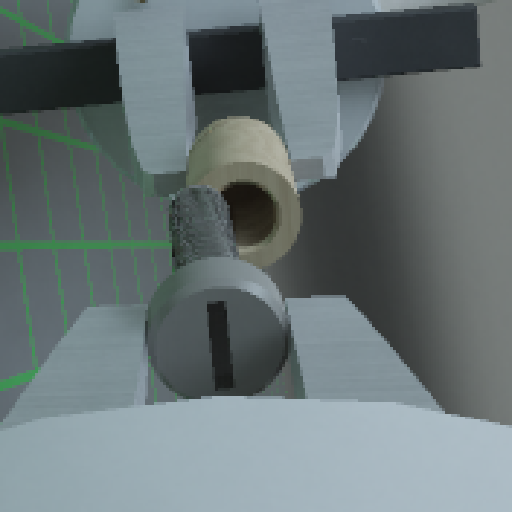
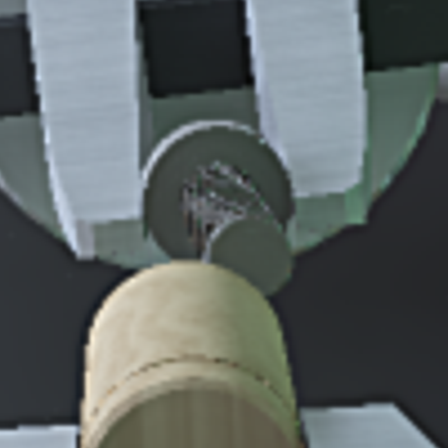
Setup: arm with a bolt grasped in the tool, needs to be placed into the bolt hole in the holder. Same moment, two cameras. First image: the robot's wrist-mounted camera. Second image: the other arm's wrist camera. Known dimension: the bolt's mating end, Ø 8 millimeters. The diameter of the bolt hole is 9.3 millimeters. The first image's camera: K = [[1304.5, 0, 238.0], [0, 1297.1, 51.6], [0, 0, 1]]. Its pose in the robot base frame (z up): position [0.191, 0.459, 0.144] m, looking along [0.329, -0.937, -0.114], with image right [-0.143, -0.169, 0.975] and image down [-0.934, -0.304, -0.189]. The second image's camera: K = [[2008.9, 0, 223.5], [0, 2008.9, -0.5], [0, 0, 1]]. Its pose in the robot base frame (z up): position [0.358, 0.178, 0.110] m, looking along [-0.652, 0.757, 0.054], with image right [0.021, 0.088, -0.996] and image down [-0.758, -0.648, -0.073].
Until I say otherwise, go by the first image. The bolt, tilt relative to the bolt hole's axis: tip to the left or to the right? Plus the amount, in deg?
4° left
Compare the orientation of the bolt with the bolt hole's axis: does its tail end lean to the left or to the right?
Right
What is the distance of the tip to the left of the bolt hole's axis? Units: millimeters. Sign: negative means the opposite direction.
6
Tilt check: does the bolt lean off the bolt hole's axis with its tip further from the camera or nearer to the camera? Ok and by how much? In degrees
6° nearer
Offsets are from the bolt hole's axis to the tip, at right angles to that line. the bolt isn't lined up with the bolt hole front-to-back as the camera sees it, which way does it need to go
back, away from the camera
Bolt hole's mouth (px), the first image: (243, 216)
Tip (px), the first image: (197, 211)
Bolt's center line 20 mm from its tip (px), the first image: (209, 280)
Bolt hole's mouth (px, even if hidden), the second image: (186, 355)
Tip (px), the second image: (249, 259)
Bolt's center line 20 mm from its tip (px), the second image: (227, 218)
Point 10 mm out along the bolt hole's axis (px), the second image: (183, 315)
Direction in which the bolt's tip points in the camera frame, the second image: [0.09, 0.07, -0.99]
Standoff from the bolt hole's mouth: 10 mm
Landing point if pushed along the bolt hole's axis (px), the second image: (255, 296)
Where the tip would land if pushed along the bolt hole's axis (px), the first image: (197, 188)
